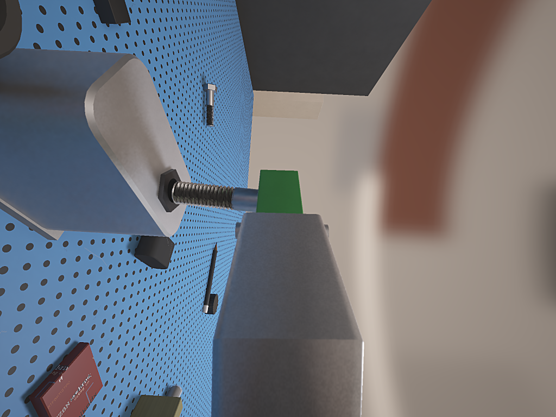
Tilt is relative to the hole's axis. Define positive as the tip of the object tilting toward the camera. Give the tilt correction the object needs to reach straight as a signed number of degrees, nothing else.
3.9
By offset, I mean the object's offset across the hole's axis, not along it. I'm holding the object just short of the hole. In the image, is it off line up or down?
down
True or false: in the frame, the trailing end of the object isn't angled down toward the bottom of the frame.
False
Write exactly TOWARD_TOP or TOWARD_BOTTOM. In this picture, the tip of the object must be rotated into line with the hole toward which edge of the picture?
TOWARD_BOTTOM
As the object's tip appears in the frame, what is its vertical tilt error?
Tip tilted up
